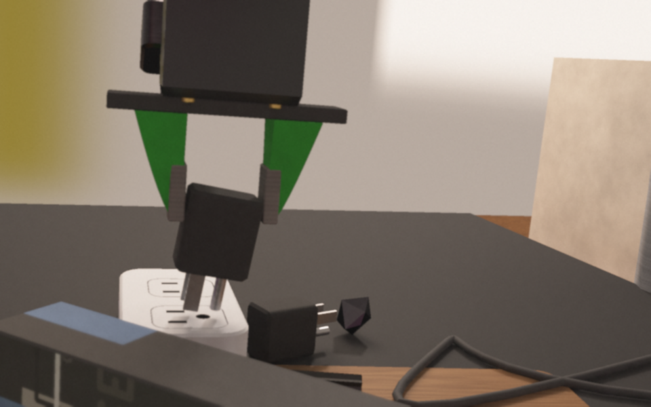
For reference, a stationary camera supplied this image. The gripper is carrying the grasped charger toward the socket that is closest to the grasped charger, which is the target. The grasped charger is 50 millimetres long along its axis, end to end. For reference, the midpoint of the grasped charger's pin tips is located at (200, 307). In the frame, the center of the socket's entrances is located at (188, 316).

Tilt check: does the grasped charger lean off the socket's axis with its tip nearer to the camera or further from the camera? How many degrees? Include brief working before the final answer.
Tip at (200, 307)
30 mm back along its center line: (215, 238)
If it were straight, that would be at (205, 237)
The difference has a component of 0.4 px further from the camera
At about 0.57 px/mm, that's 0.4 / 0.57 = 0.7 mm
Its back end leans asin(0.7 / 30) = 1° that way, so its tip points nearer to the camera
=> Nearer, 1°
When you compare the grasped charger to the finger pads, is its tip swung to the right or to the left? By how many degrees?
Left, 9°
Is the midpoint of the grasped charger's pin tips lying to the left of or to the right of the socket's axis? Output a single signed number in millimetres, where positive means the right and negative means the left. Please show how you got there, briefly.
Tip at (200, 307), socket at (188, 316)
Gap along the axis ≈ 4.0 mm
Pushed straight in, it lands at (200, 316)
Its miss has a component of 11.4 px to the right
Scale that way ≈ 2.42 px/mm
Offset = 11.4 / 2.42 = 4.7 mm
=> 4.7
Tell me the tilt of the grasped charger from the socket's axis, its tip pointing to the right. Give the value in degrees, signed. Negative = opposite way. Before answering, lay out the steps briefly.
Tip at (200, 307)
30 mm back along its center line: (215, 238)
If it were straight, that would be at (205, 237)
The difference has a component of 10.9 px to the right
At about 2.45 px/mm, that's 10.9 / 2.45 = 4.4 mm
Its back end leans asin(4.4 / 30) = 8° that way, so its tip points to the left
=> -8
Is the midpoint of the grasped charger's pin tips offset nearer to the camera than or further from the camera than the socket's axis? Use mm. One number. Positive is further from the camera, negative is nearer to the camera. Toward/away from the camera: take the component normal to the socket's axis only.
0.3
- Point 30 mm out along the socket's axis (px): (192, 247)
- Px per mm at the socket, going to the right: 2.4
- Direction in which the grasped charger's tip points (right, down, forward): [-0.23, 0.96, 0.13]
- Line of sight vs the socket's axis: 71°
